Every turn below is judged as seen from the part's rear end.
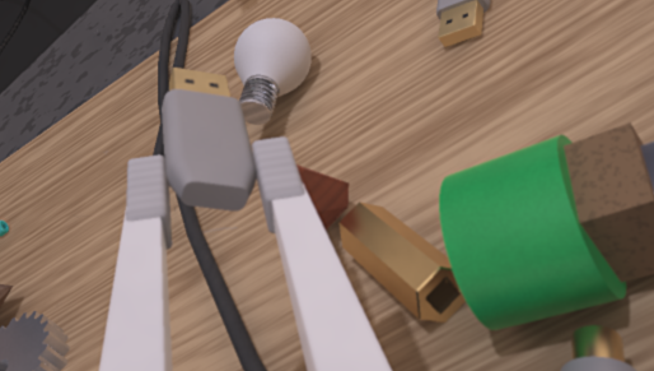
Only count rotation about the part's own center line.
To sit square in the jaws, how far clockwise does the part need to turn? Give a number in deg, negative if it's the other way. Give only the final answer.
-19
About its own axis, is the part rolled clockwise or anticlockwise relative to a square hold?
clockwise
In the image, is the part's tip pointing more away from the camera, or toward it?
away
